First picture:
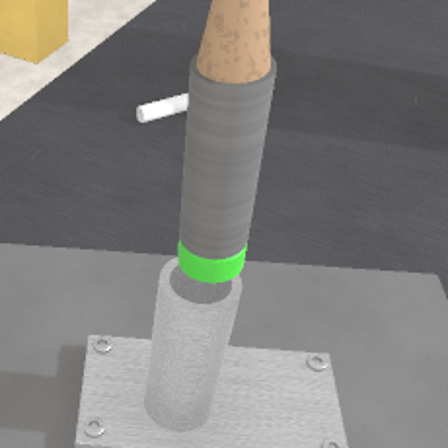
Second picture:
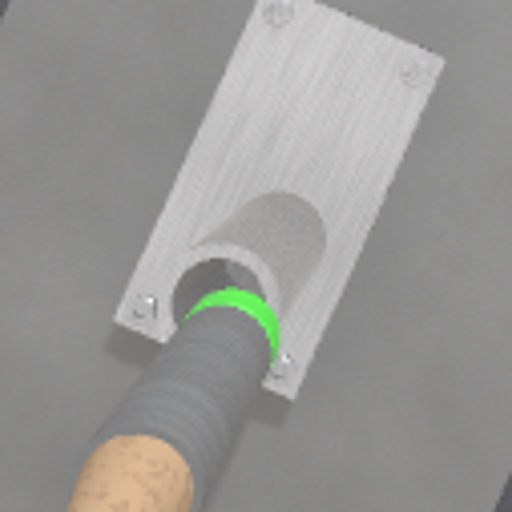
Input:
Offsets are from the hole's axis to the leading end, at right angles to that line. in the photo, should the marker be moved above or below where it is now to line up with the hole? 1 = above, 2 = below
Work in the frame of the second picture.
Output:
1
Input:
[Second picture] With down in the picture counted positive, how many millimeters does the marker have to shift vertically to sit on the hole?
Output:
-1.7 mm
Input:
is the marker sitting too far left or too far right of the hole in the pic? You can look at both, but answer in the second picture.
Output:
too far right
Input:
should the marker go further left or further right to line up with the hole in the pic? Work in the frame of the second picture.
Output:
further left
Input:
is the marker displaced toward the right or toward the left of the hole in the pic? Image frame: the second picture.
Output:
toward the right
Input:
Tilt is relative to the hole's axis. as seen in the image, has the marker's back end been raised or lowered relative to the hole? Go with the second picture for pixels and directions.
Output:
it's been lowered.
